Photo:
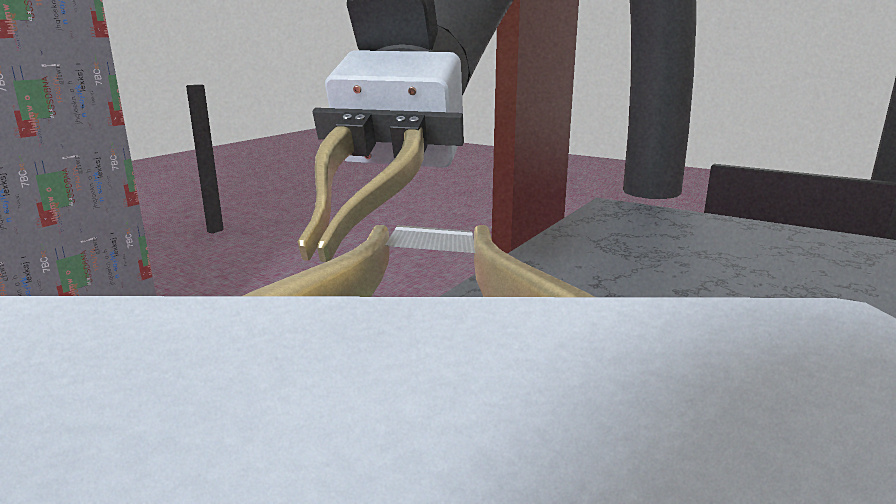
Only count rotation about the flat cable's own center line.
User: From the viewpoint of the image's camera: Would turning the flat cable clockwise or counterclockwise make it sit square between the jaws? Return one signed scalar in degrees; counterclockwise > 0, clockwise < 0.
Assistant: 4
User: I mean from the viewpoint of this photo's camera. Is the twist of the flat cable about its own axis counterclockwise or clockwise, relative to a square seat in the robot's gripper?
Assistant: Clockwise
